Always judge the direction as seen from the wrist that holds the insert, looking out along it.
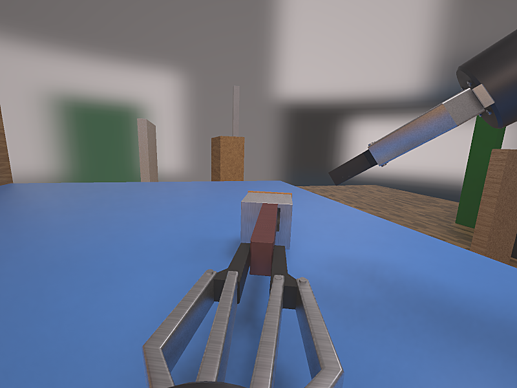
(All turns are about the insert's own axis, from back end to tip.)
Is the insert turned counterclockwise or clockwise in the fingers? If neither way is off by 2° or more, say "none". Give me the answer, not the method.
none
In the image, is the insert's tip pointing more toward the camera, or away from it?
Away
